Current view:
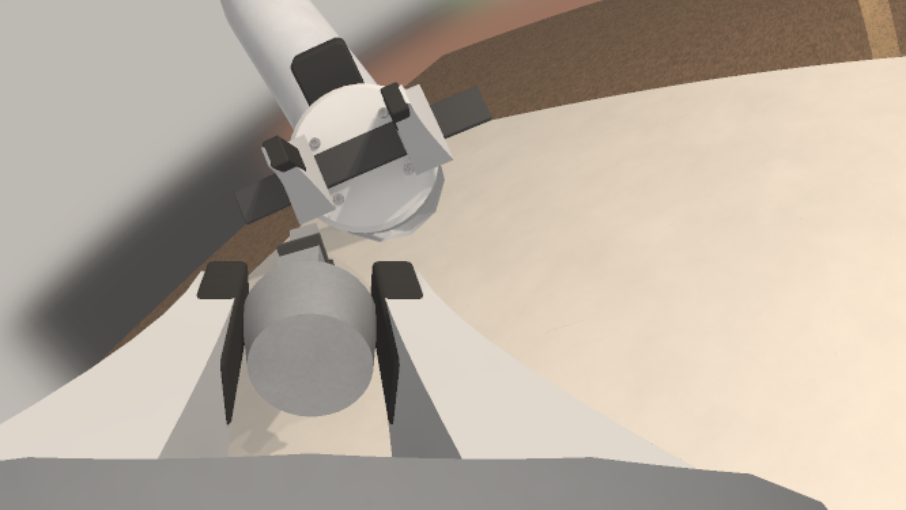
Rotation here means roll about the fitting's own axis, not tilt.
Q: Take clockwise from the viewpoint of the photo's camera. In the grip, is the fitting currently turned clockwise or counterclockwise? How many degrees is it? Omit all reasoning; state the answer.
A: counterclockwise, 17 degrees
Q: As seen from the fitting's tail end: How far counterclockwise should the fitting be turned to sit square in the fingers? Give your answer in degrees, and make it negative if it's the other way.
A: -17
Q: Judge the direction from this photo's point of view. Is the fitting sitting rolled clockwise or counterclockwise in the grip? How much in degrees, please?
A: counterclockwise, 17 degrees
